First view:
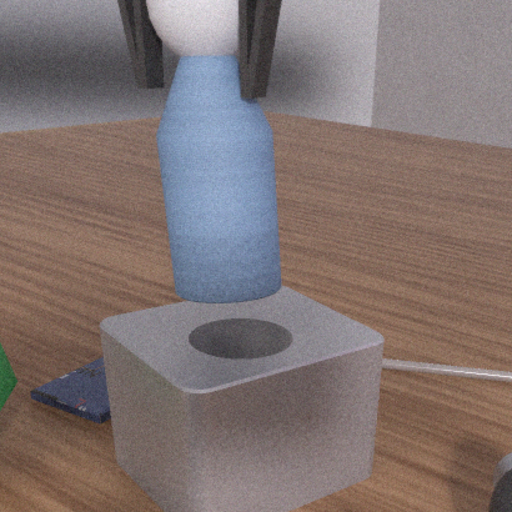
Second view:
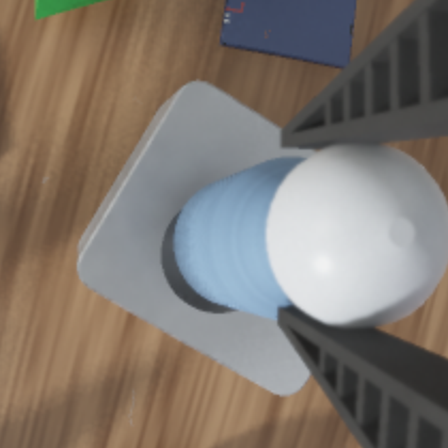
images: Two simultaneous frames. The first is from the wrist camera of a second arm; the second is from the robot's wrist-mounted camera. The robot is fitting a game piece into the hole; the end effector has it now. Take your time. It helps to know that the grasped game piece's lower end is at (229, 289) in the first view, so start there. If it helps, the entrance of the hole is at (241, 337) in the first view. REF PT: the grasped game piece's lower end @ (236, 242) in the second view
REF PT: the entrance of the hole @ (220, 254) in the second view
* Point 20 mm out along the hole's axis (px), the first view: (239, 265)
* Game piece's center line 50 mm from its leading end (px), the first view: (210, 78)
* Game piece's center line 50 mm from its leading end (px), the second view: (319, 237)
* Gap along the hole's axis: 12.4 mm
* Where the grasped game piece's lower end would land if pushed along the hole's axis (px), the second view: (225, 237)
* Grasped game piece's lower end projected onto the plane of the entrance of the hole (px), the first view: (230, 333)
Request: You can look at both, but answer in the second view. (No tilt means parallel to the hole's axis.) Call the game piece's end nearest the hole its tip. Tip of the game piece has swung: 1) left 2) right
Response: 1
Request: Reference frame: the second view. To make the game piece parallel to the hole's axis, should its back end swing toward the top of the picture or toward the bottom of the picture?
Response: Down
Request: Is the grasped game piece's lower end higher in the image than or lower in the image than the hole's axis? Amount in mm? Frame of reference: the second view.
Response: Higher, 3.9 mm
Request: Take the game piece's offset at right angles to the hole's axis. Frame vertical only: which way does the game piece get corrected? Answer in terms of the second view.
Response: Toward the bottom
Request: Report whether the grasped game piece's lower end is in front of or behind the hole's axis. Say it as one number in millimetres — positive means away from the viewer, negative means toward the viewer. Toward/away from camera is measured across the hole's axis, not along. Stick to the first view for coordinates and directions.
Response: 2.8
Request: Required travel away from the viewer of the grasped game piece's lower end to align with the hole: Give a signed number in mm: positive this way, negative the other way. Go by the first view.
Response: -2.8
